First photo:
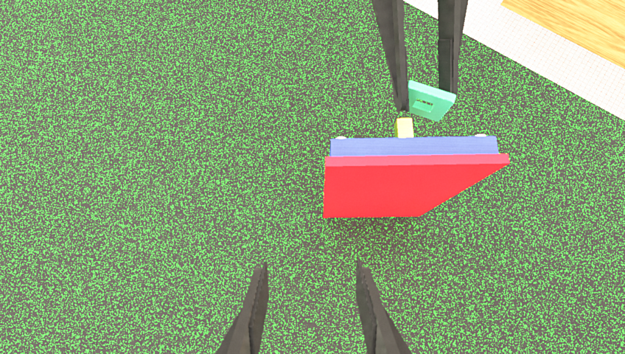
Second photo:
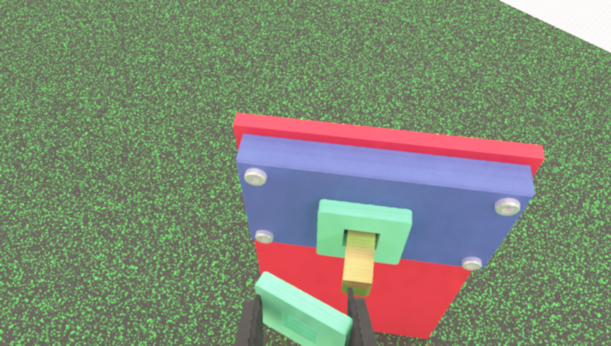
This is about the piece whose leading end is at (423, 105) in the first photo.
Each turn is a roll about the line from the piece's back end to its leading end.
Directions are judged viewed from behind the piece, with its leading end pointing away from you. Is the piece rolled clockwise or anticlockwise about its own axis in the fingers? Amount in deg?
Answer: 1 degree clockwise
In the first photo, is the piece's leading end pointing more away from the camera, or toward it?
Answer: toward
